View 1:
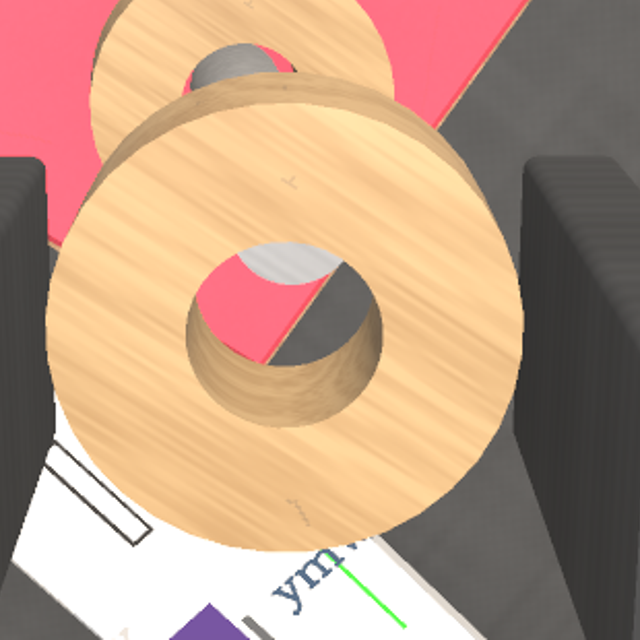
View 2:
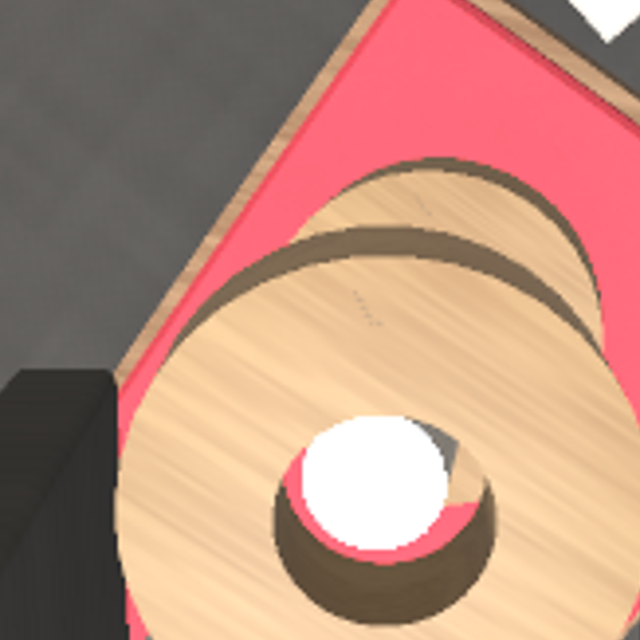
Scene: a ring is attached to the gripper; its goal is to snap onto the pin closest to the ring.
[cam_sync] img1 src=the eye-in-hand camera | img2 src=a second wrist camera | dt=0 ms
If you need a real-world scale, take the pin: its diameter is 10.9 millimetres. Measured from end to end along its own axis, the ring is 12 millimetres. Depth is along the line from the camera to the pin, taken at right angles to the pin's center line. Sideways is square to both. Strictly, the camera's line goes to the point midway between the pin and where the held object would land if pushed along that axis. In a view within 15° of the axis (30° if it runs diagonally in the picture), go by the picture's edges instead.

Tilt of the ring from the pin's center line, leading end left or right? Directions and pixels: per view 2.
Left
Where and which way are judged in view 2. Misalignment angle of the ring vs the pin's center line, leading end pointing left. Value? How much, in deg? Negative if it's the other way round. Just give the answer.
+6
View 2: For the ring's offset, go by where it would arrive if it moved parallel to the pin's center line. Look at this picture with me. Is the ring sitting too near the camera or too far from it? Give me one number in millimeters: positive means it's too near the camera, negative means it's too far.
+3 mm
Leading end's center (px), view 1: (284, 282)
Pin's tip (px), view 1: (294, 223)
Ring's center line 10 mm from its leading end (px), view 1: (284, 327)
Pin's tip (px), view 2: (373, 481)
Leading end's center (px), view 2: (384, 467)
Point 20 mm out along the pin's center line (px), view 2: (334, 577)
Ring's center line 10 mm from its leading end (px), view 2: (384, 514)
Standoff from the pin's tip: 6 mm
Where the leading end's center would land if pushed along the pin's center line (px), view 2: (394, 442)
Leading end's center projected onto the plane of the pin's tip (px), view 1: (275, 258)
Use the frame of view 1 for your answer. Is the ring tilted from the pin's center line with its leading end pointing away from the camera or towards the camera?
Away
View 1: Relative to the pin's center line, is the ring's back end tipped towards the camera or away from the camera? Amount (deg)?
Towards, 3°
